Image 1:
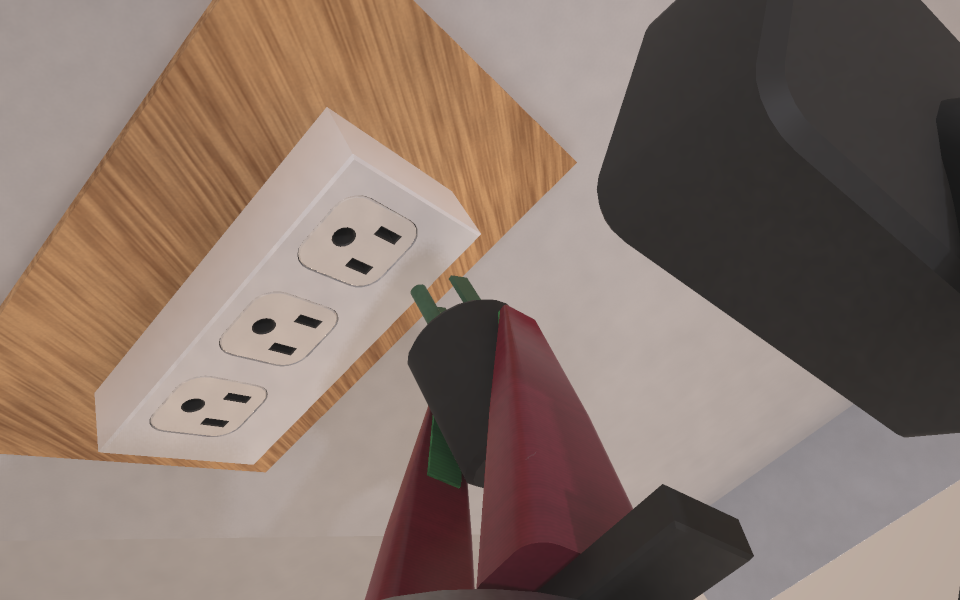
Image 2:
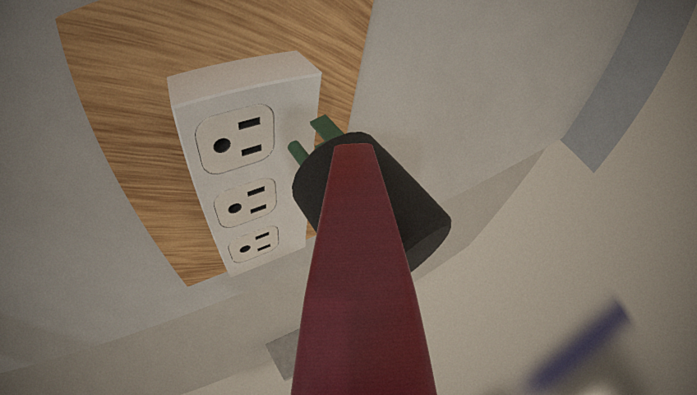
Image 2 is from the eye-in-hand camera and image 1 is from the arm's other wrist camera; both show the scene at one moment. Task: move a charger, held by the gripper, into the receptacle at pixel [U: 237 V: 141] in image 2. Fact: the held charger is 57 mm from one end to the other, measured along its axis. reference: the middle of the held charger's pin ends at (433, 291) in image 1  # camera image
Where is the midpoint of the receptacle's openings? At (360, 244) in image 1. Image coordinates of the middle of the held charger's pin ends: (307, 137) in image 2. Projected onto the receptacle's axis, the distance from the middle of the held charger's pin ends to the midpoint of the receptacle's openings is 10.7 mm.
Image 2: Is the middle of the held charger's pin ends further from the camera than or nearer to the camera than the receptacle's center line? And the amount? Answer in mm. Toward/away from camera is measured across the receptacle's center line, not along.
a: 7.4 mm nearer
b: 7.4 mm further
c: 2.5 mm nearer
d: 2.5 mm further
b

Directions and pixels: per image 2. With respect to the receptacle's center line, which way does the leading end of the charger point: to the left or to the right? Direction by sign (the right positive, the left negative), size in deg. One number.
-2

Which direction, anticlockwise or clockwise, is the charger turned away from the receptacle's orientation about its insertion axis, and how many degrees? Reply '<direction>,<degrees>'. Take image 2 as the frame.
anticlockwise,14

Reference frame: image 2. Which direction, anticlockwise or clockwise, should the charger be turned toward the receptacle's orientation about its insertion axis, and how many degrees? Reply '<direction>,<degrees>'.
clockwise,14

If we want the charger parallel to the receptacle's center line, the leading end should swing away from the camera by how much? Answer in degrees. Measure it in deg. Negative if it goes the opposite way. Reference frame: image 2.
1

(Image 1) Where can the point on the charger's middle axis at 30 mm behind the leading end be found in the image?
(478, 368)

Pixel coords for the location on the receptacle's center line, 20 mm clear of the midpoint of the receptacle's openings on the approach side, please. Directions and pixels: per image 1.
(384, 294)

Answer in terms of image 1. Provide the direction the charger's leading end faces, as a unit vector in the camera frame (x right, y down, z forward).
[-0.45, -0.70, 0.56]

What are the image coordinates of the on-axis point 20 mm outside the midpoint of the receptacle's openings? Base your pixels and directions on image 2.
(255, 177)

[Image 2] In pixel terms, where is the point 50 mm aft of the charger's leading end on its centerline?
(395, 245)

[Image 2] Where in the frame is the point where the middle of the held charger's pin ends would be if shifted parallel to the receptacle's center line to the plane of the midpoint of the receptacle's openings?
(294, 121)

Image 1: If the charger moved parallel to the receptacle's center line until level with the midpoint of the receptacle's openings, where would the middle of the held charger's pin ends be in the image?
(419, 267)
